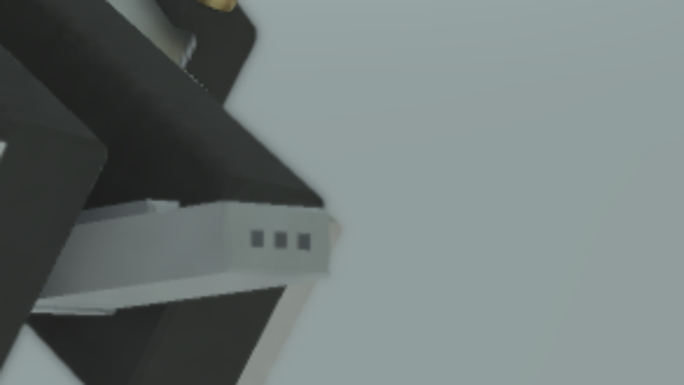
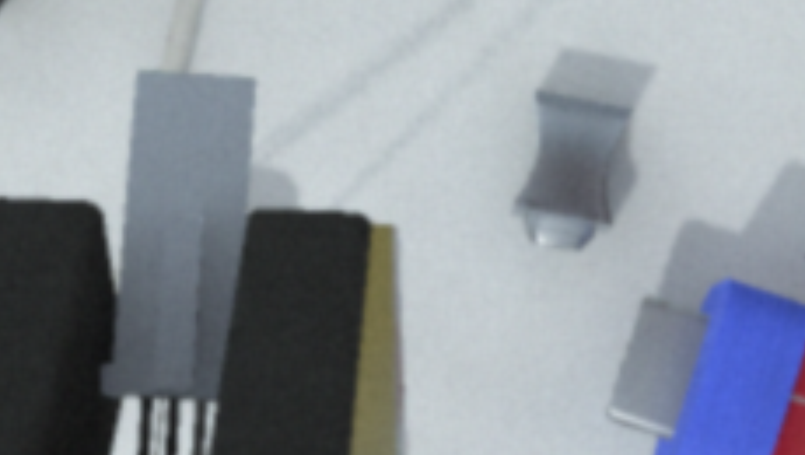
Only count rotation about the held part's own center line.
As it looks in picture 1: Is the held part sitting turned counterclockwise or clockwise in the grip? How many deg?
counterclockwise, 7°
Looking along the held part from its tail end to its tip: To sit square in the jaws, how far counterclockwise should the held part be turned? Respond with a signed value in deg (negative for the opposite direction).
7
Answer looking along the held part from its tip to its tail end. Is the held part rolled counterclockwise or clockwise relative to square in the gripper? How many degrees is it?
counterclockwise, 7°
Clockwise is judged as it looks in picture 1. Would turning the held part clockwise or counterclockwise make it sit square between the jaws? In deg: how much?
clockwise, 7°
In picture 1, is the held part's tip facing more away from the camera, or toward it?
toward
